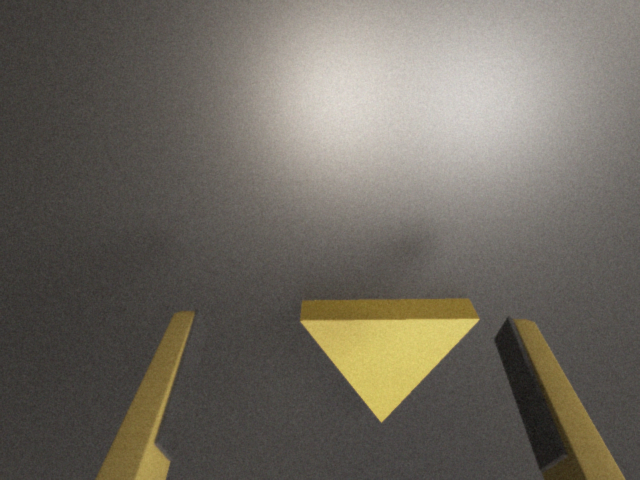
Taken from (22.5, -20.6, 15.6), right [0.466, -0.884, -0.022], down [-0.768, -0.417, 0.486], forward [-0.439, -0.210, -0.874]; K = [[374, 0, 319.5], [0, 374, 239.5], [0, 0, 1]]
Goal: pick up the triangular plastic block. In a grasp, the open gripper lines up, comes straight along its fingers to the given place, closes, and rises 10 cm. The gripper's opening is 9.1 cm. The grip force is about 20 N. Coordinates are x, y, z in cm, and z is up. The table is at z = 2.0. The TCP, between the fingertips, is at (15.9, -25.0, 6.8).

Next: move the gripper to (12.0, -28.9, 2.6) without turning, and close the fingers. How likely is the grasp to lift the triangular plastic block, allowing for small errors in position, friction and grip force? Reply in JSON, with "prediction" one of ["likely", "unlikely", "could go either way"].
{"prediction": "could go either way"}

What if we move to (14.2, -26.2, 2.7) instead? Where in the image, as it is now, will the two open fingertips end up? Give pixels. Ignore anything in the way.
(247, 293) and (458, 298)

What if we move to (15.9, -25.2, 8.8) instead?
(192, 374) and (540, 383)

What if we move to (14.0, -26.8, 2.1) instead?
(259, 293) and (463, 298)

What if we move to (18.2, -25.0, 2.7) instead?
(256, 206) and (499, 211)
